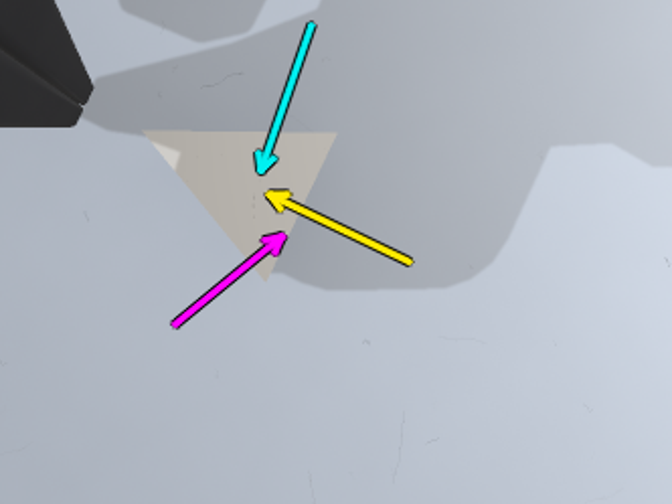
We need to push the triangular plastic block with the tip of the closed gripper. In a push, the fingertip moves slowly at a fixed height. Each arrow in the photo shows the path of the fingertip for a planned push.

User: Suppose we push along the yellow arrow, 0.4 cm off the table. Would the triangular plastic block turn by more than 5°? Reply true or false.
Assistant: false
